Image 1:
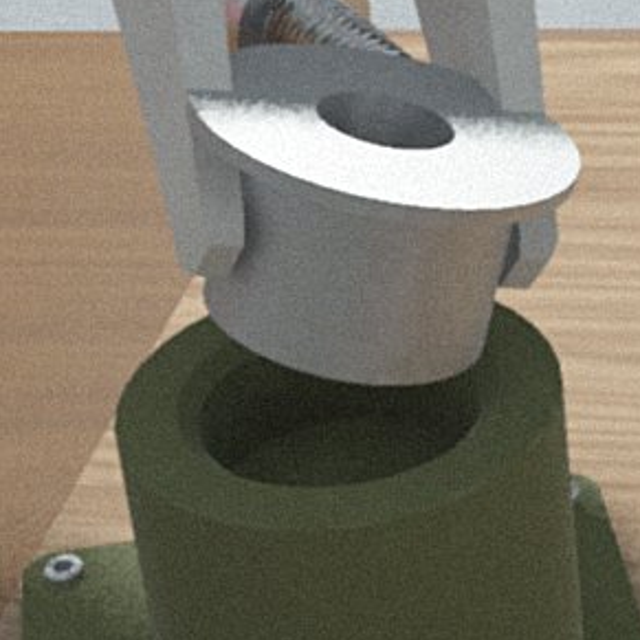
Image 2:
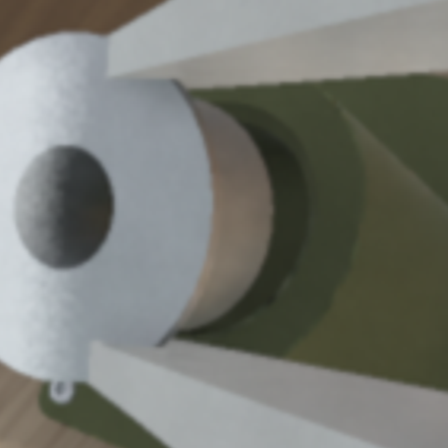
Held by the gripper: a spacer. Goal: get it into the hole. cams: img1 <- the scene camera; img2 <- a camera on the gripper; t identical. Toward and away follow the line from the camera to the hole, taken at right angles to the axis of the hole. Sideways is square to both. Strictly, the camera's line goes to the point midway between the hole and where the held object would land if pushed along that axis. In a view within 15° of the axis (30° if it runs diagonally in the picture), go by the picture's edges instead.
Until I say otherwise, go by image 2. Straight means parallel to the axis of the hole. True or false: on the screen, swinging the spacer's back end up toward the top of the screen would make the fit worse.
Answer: False
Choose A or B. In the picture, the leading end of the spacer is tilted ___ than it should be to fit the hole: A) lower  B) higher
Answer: B
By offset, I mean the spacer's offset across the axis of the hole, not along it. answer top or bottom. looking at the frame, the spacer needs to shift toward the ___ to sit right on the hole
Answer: top
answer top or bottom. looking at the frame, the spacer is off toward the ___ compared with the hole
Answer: bottom
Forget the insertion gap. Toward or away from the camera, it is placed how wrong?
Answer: Too much toward the camera
